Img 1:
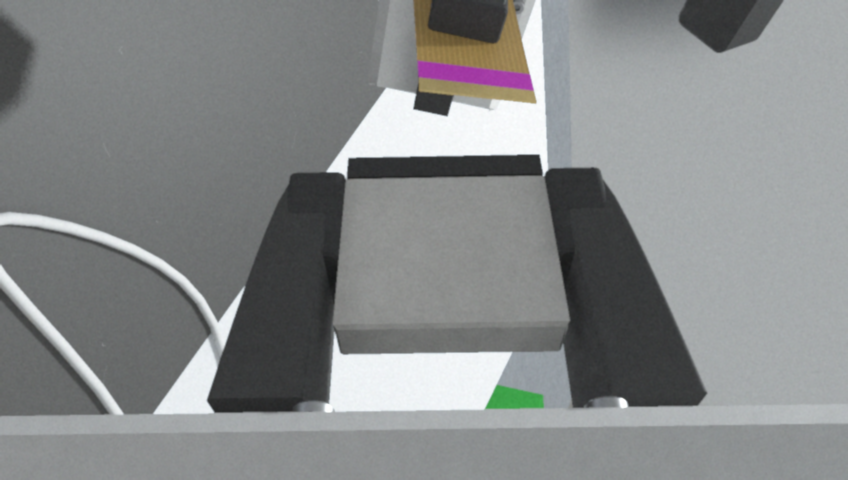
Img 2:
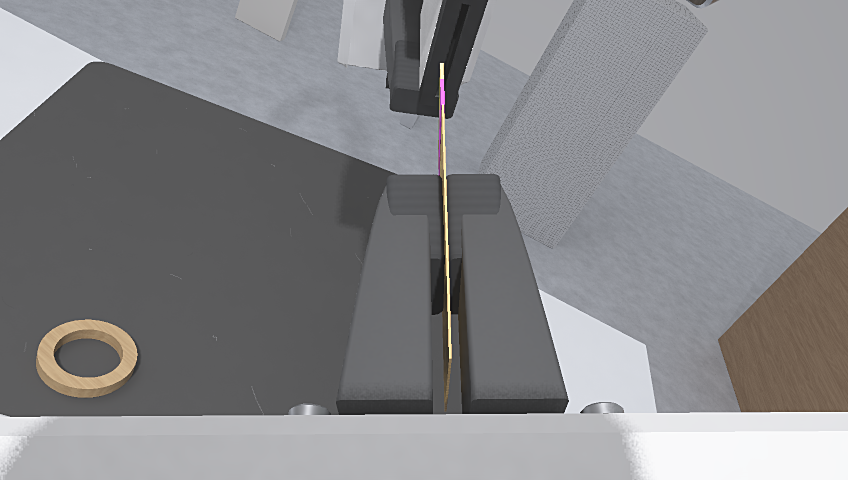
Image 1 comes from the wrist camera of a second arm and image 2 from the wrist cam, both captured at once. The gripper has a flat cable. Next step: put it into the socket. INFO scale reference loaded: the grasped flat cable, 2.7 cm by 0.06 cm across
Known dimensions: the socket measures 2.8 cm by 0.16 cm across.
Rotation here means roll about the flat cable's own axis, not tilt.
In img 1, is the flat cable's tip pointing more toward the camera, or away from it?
Toward

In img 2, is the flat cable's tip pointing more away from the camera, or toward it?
Away

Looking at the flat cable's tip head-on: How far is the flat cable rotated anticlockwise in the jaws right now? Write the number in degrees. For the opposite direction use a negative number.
0
